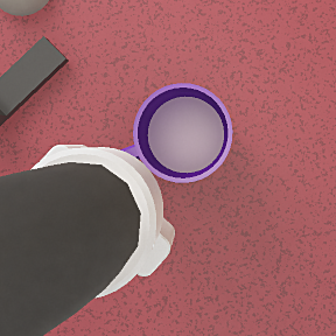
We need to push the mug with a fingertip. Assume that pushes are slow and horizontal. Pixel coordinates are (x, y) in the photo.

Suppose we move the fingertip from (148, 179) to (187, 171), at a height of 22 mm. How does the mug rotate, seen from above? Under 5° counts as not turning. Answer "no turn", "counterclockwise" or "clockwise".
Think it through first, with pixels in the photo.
In the photo, it goes mostly right.
The center of mass is at (178, 136).
The push's line passes below the center of mass.
Pushing right, below the center of mass, turns it counterclockwise.
Answer: counterclockwise
